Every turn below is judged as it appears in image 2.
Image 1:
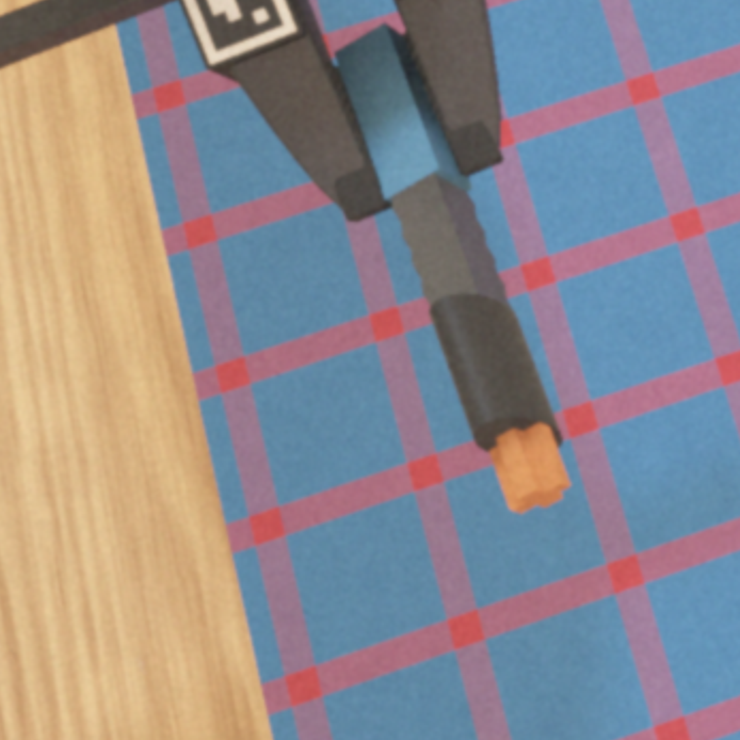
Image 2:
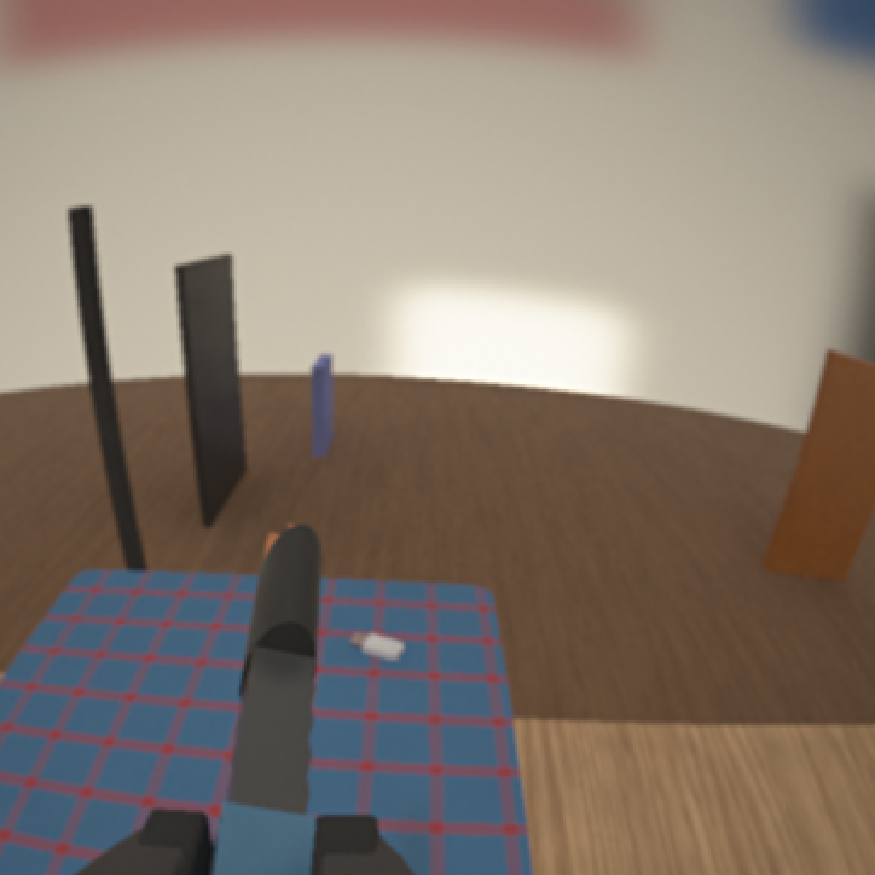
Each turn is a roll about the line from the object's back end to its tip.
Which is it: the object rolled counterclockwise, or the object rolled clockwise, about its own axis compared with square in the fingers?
clockwise
